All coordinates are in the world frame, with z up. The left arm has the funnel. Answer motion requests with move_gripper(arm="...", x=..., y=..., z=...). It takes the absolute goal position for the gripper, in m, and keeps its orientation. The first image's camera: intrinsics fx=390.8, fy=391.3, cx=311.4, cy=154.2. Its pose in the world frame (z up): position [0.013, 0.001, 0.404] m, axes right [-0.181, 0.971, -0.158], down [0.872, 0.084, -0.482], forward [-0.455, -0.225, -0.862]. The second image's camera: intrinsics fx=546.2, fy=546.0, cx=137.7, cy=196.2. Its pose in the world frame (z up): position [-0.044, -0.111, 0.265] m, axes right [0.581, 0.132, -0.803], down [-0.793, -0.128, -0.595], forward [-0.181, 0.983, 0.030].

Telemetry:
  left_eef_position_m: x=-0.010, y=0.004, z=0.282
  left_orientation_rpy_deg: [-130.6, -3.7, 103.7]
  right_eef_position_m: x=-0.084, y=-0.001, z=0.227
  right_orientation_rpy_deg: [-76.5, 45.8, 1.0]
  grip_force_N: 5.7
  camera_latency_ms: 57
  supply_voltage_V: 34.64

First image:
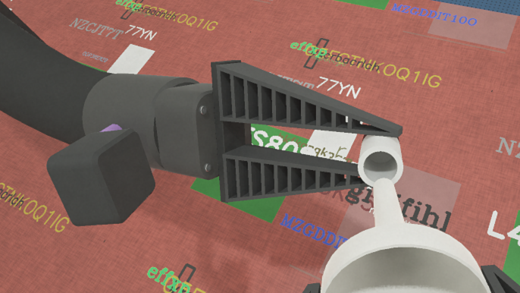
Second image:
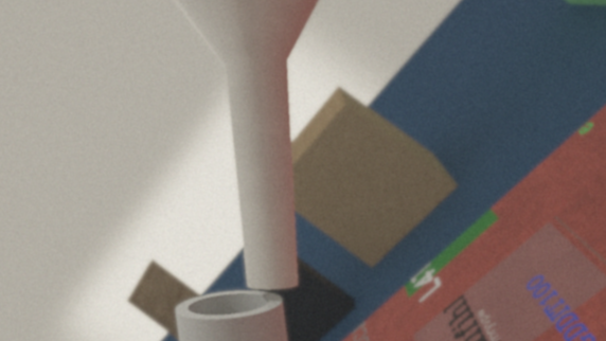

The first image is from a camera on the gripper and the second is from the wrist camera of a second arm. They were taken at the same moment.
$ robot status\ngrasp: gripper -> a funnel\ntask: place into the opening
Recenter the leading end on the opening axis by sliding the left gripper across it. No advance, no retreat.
move_gripper(arm="left", x=-0.016, y=0.002, z=0.288)
